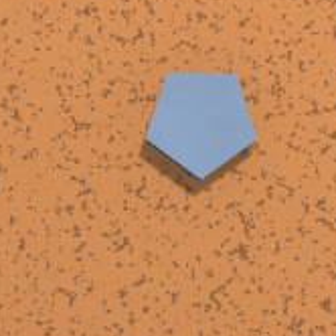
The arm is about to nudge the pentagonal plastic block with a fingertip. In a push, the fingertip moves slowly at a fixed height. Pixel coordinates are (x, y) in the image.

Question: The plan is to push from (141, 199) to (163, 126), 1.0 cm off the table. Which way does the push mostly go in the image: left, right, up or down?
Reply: up

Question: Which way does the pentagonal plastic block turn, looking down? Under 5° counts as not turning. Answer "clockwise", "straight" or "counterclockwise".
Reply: clockwise
